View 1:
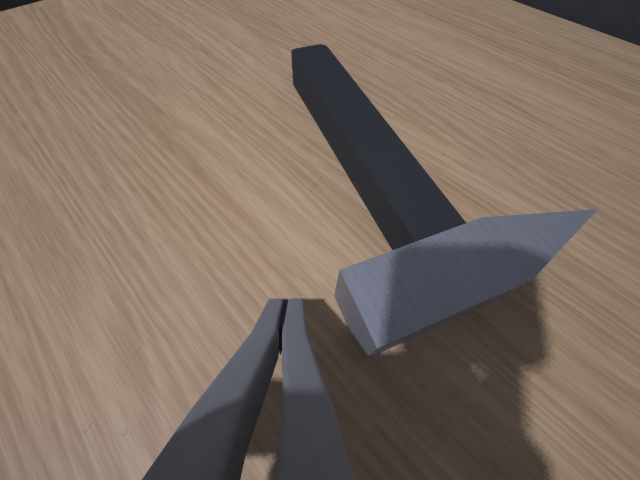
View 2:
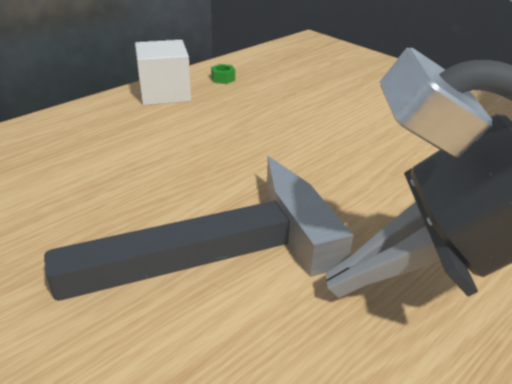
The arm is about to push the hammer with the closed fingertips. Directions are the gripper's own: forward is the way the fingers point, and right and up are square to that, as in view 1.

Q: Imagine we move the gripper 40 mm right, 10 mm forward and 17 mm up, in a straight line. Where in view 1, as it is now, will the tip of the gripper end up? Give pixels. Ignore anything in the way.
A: [391, 260]

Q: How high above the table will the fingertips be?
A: 18 mm

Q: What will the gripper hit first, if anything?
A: The hammer
